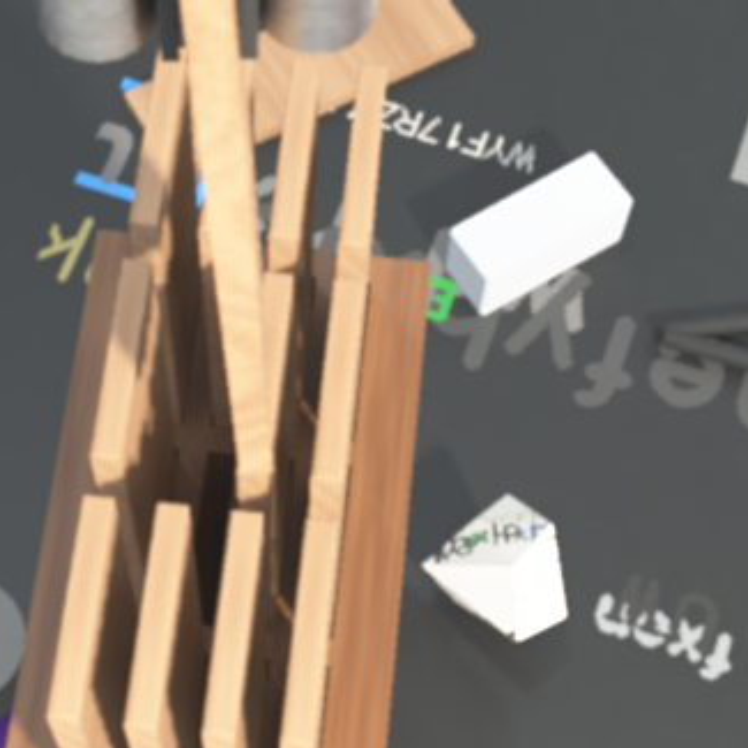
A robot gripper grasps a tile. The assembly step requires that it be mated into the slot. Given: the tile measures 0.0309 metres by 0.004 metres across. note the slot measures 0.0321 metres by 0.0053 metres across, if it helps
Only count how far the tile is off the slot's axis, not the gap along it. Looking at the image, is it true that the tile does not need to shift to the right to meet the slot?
Yes
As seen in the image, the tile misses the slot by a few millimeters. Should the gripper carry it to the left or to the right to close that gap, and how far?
To the left, 7.6 mm
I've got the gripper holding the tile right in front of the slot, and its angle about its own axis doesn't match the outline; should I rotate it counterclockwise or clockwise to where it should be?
Rotate it 9° clockwise.
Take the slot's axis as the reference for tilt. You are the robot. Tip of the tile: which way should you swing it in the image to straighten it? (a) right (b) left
b
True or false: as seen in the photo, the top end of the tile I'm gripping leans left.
True
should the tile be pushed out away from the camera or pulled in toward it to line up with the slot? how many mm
pushed out away from the camera, 7.1 mm
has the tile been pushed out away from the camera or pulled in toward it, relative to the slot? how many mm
pulled in toward the camera, 7.1 mm
